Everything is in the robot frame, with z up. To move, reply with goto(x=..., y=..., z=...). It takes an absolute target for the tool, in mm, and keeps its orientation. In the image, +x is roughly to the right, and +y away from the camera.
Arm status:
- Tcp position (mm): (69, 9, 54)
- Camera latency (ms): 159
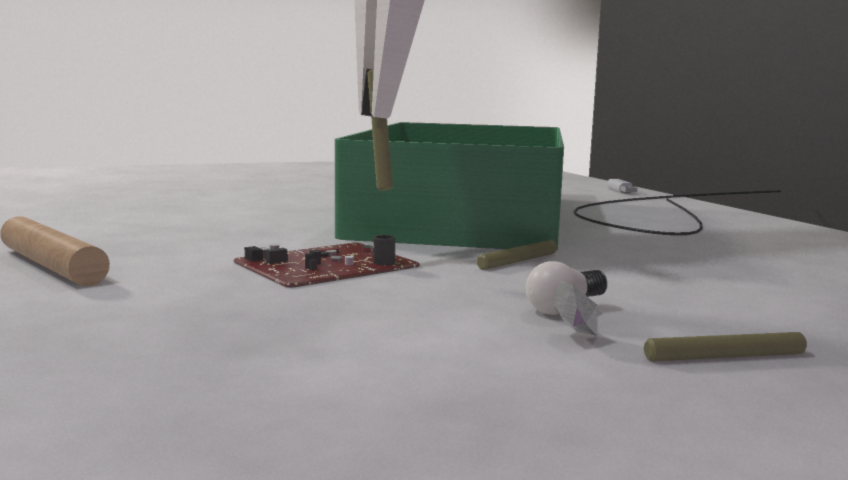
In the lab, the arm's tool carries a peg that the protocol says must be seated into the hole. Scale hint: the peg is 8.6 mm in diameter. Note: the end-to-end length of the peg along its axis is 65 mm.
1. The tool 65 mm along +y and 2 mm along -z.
goto(x=69, y=74, z=52)
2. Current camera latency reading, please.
159 ms
